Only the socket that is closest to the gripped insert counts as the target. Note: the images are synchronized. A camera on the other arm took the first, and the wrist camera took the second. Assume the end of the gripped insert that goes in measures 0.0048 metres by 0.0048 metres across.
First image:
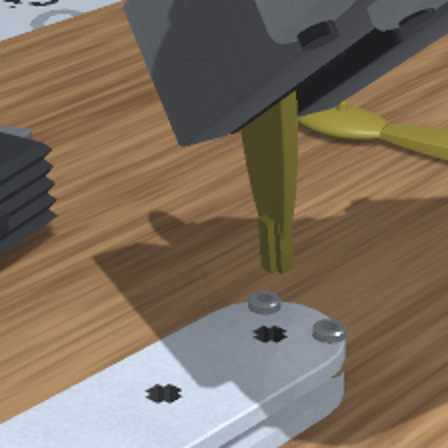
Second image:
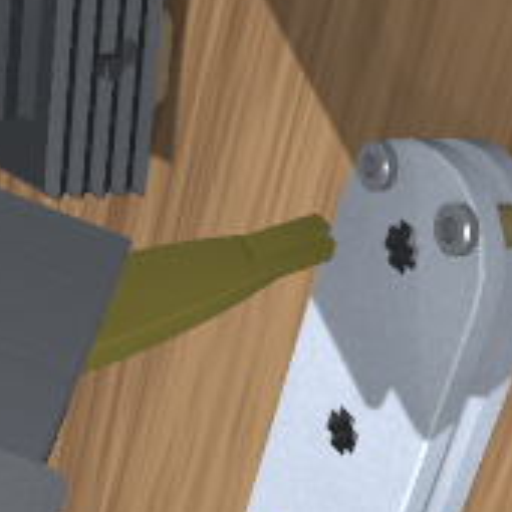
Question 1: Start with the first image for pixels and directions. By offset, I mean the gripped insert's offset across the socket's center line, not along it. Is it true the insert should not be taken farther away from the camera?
Yes

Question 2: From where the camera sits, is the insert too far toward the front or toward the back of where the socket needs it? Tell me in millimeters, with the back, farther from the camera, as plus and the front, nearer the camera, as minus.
+1.5 mm

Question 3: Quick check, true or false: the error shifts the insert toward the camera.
False

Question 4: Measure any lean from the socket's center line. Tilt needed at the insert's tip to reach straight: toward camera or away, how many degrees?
Toward, 11°

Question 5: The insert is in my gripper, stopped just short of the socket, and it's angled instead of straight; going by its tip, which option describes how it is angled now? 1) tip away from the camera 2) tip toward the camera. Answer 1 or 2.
1

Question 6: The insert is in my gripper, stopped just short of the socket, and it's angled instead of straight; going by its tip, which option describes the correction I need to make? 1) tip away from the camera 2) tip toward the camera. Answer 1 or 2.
2

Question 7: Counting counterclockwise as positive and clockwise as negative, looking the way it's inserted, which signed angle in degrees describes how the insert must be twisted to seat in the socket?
9°

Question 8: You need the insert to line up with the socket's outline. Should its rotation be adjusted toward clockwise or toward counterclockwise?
It should be adjusted toward counterclockwise.

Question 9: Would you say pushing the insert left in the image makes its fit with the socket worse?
No

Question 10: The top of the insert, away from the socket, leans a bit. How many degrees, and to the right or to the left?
3° to the left

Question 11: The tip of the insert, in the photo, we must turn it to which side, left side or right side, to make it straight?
left
